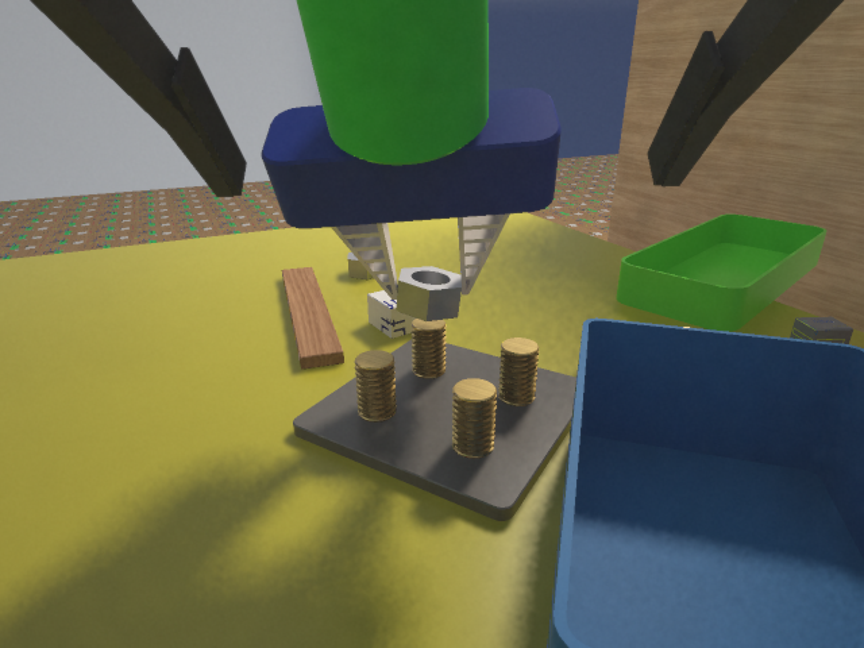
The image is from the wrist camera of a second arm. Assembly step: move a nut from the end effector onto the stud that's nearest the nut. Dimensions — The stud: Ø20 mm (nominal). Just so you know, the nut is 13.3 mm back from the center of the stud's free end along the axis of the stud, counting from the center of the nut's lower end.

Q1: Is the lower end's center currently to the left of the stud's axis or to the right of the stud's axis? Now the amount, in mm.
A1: Left, 1 mm

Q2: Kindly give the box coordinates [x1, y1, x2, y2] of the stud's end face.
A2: [412, 316, 444, 329]

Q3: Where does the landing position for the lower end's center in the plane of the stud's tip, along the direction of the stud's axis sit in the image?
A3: [427, 330]

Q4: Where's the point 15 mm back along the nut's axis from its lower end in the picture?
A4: [430, 281]

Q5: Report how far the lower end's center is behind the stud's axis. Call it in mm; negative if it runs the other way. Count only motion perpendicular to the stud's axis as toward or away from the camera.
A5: -10

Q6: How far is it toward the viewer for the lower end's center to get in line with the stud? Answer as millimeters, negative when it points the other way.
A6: -10

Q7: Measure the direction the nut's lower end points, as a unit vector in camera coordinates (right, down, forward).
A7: [-0.11, 0.90, 0.41]

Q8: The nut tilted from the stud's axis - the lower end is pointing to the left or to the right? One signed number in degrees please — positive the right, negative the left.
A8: -6

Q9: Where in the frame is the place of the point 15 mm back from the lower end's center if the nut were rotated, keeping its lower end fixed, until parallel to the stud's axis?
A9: [427, 281]

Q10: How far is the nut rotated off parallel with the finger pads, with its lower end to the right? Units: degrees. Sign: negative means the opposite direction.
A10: -11

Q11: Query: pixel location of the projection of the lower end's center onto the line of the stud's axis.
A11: [428, 300]

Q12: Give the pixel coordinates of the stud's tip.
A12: [428, 322]

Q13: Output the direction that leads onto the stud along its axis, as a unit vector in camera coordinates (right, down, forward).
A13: [0.00, 0.91, 0.41]

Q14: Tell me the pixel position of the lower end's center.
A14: [427, 307]
